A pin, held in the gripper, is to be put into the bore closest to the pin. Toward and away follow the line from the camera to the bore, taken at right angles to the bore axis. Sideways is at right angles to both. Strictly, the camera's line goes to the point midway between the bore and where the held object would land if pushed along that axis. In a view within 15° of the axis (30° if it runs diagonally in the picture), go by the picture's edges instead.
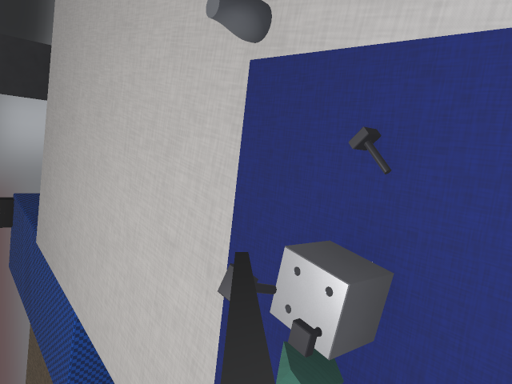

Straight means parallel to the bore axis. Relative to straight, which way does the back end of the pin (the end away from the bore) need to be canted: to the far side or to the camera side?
Far side
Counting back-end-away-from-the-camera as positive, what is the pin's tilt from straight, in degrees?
-14 degrees
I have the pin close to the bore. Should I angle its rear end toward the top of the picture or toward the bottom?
Bottom
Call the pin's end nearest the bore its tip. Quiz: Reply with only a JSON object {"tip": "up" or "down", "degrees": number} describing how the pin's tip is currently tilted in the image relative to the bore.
{"tip": "down", "degrees": 11}
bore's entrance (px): (329, 291)
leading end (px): (272, 289)
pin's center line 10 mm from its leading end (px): (259, 288)
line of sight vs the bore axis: 41°
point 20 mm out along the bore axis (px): (303, 298)
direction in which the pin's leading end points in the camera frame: [0.62, 0.26, 0.74]
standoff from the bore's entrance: 38 mm
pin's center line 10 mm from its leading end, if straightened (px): (256, 293)
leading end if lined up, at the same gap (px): (277, 304)
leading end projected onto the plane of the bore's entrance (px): (324, 278)
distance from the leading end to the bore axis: 7 mm
